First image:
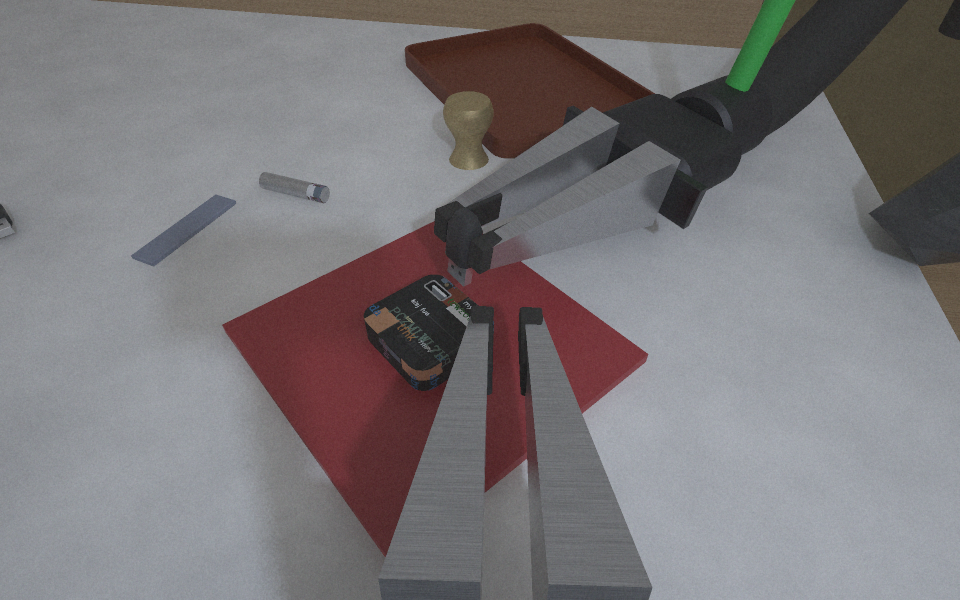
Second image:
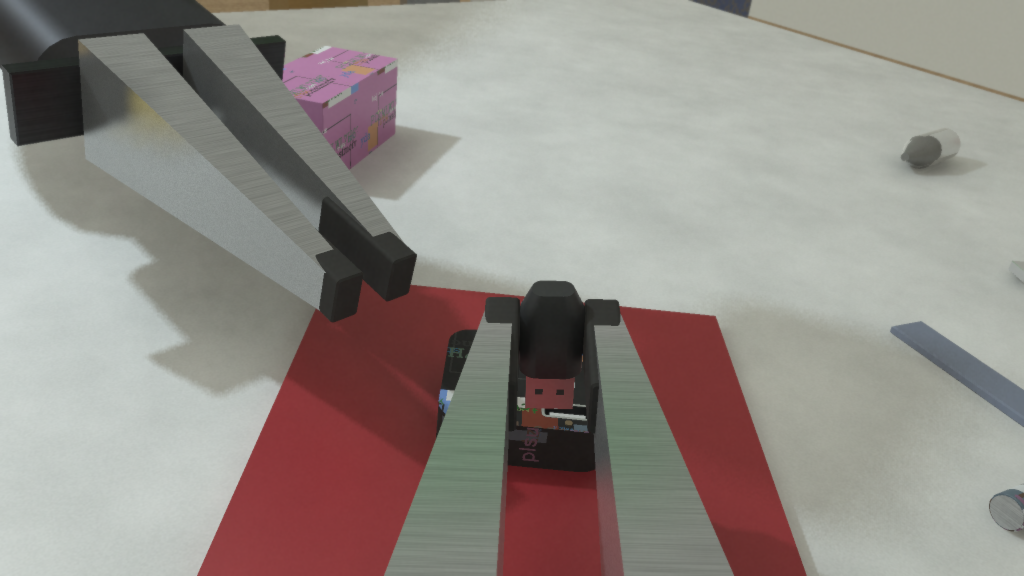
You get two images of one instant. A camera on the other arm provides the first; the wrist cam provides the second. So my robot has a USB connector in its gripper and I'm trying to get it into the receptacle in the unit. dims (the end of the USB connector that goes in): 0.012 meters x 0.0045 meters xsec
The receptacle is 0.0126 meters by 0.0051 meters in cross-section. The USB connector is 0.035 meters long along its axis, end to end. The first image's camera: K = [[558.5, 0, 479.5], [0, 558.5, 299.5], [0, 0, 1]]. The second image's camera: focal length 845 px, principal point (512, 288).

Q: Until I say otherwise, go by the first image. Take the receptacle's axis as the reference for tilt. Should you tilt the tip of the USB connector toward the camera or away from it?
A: toward

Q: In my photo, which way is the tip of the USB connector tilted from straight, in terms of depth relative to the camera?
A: Away from the camera

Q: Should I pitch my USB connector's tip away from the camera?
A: No.

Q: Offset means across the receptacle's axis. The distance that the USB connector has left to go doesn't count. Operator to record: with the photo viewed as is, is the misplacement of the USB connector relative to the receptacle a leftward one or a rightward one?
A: Rightward

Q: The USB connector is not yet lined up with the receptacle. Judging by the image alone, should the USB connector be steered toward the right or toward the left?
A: Toward the left

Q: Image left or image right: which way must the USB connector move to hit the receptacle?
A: Image left

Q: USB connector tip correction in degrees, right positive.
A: 6
